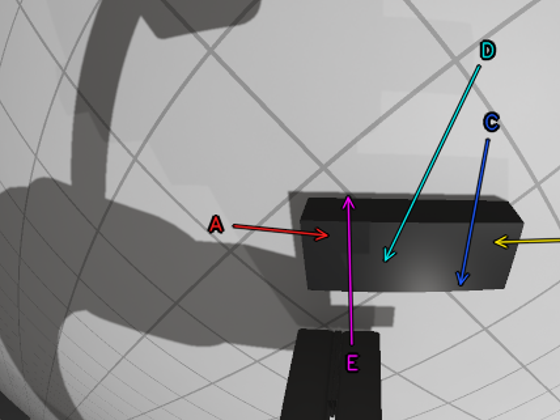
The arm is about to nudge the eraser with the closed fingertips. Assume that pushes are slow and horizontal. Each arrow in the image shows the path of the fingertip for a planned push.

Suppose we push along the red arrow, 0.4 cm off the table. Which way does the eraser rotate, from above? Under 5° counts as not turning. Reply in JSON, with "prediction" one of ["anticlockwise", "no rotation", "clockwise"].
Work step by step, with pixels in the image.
The push goes from [234, 226] to [326, 235].
In the image, it goes mostly right.
The center of mass is at [411, 246]. Projected to the push's height, it's at [410, 242].
The push's line passes through the center of mass.
Pushing right, through the center of mass, slides it with almost no turn.
Answer: {"prediction": "no rotation"}
